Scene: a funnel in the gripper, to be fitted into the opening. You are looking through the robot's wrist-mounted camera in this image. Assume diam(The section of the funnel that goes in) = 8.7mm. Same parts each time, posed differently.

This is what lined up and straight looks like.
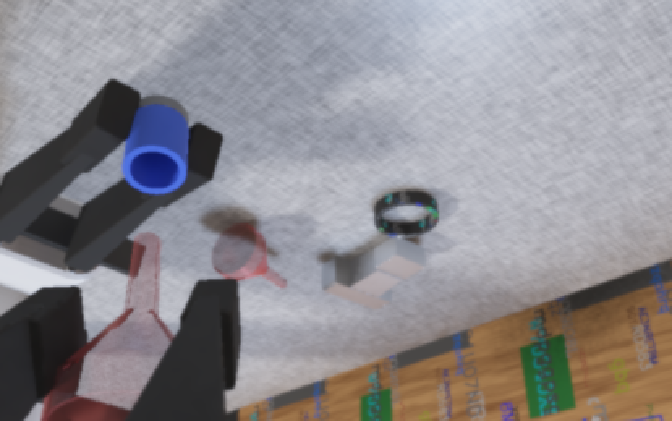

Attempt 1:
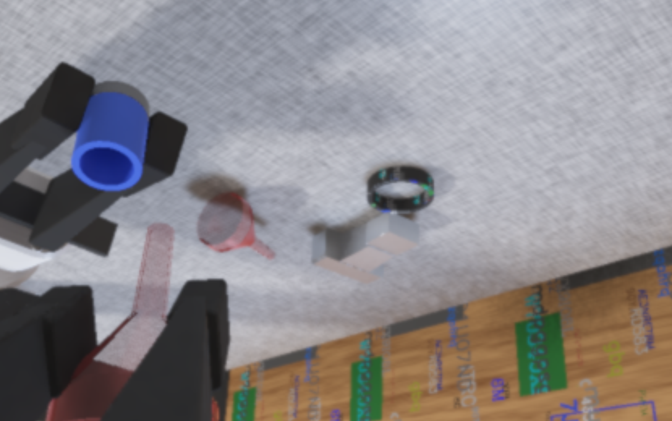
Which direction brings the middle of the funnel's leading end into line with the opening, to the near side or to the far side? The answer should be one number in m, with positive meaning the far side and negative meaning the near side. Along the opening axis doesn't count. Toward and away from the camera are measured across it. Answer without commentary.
-0.004
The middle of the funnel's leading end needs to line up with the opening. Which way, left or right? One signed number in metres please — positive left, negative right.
0.016
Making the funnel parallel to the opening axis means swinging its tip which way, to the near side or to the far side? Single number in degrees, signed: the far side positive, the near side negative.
6.5

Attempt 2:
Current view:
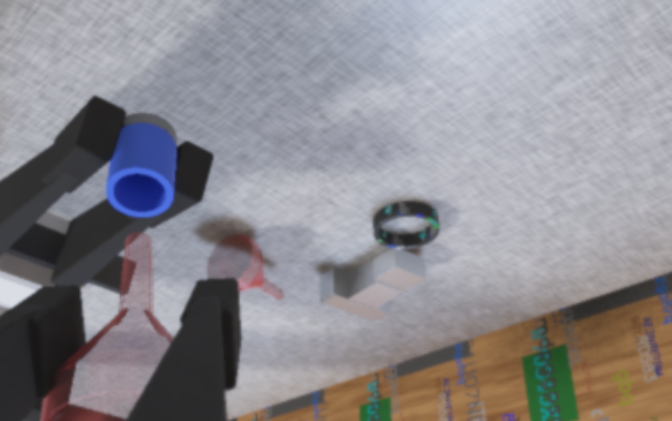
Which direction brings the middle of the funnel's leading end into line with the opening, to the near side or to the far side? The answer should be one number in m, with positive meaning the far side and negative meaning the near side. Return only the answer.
-0.004
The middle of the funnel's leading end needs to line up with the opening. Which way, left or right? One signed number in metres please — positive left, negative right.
0.001
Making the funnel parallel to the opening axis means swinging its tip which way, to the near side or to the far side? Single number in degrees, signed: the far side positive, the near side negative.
-0.6
